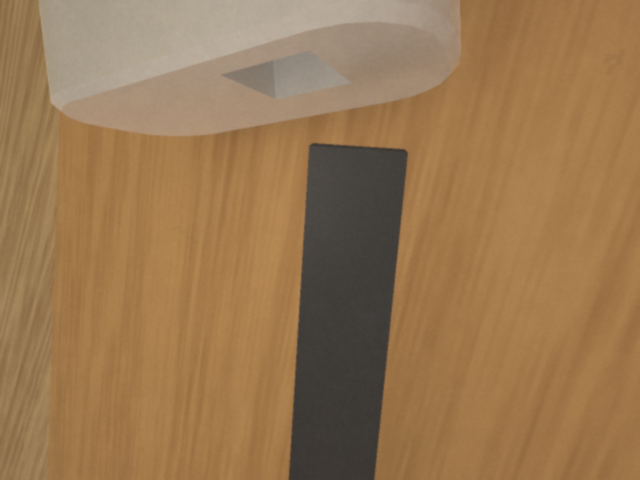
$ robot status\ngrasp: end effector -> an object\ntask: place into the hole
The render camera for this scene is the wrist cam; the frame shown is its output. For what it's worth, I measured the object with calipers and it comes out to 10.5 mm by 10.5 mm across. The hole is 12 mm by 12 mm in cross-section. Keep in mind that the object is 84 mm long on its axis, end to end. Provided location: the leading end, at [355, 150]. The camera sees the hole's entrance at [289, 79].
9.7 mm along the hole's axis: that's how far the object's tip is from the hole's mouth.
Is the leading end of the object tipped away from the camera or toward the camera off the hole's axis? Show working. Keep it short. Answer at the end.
If it were straight, the object would be seen about 82° from end-on
It's seen about 85° from end-on
Its tail end leans 85 - 82 = 3° away from the camera, so its leading end points toward the camera
Answer: toward
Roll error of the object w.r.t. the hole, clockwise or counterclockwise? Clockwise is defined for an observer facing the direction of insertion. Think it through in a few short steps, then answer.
Across its leading end, its midline runs from [311, 147] to [399, 153]
Matched to the hole, that would run from [316, 149] to [398, 151]
So it's rolled about 24° clockwise
Answer: clockwise
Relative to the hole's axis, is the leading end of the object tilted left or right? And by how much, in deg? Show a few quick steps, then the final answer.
Leading end at [355, 150]
30 mm back along its center line: [336, 381]
If it were straight, that would be at [366, 388]
The difference has a component of 28.6 px left
At about 7.68 px/mm, that's 28.6 / 7.68 = 3.7 mm
Its tail end leans asin(3.7 / 30) = 7° that way, so its leading end points right
Answer: right, 7 degrees
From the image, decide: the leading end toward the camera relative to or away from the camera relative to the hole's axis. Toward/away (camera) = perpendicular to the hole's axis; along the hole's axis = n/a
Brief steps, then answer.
Leading end at [355, 150], hole at [289, 79]
Gap along the axis ≈ 9.7 mm
Pushed straight in, it lands at [351, 66]
Its miss has a component of 8.2 px toward the camera
Scale that way ≈ 3.02 px/mm
Offset = 8.2 / 3.02 = 2.7 mm
Answer: toward
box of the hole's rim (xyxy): [220, 50, 351, 99]
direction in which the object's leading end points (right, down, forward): [0.07, -0.99, -0.15]
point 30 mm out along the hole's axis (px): [304, 311]
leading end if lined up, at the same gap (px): [294, 157]
